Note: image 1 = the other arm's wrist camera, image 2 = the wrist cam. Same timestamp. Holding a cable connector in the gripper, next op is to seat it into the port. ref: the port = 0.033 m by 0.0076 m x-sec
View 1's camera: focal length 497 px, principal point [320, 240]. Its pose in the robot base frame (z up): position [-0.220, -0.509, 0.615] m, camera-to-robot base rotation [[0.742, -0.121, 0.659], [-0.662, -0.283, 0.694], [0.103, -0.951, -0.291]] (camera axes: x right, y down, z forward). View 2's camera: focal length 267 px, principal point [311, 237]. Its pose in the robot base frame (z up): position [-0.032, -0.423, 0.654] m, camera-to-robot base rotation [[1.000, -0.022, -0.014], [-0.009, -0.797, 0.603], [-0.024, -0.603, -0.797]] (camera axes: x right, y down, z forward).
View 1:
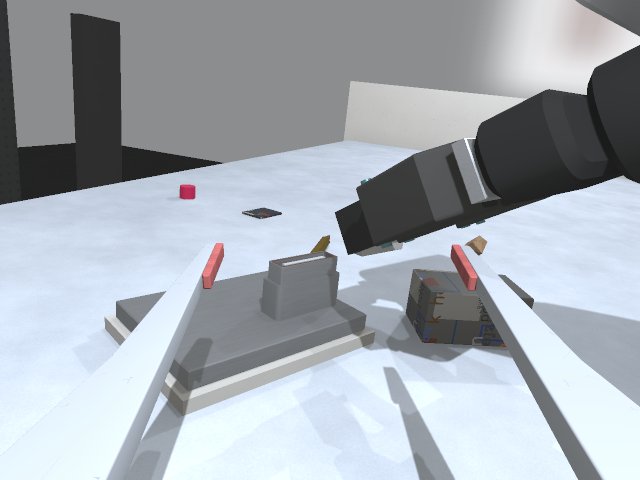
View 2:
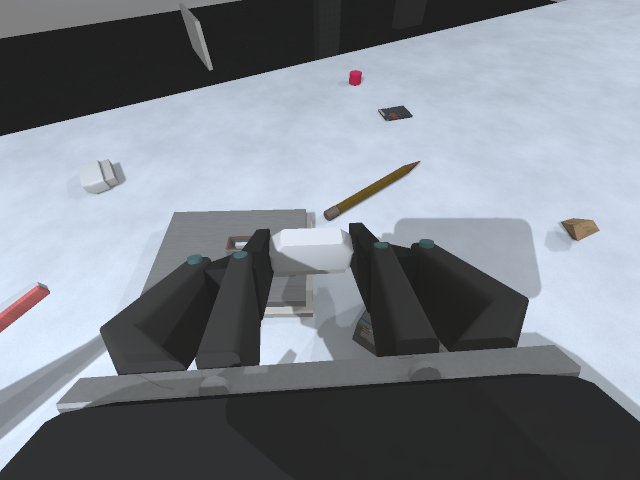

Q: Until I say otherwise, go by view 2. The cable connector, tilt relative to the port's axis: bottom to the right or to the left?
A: left

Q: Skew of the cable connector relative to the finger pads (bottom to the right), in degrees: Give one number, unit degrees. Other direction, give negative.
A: -3

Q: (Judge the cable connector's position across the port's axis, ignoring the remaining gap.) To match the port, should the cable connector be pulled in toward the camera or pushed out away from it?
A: Pushed out

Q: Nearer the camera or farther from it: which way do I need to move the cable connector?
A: Farther from it.
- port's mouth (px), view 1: [304, 258]
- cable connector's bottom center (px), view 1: [377, 250]
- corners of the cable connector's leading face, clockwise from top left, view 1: [350, 252], [391, 245], [402, 249], [361, 256]
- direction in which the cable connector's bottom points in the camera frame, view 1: [-0.13, 0.95, 0.27]
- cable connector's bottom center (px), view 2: [310, 268]
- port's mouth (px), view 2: [258, 242]
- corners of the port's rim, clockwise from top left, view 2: [230, 237], [288, 236], [287, 247], [227, 248]
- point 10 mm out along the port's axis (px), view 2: [254, 231]
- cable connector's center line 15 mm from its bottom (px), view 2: [311, 251]
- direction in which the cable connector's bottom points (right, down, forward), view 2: [-0.01, 0.60, 0.80]
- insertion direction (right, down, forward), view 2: [0.02, 0.60, 0.80]
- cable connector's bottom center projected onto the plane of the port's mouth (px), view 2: [311, 274]
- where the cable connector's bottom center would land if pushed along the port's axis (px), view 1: [375, 263]
